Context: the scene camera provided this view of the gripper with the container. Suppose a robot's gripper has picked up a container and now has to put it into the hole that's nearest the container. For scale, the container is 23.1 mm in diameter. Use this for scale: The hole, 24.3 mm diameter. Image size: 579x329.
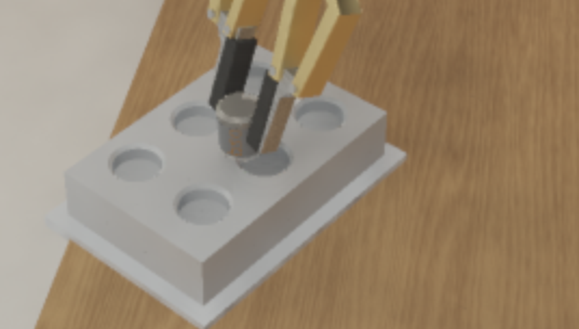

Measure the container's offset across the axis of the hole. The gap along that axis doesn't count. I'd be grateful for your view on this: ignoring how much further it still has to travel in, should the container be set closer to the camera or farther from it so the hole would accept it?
farther
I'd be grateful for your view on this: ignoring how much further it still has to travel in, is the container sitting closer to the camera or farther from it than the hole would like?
closer
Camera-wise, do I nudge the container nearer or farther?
farther
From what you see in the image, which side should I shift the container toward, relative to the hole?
The right
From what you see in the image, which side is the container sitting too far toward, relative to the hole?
The left
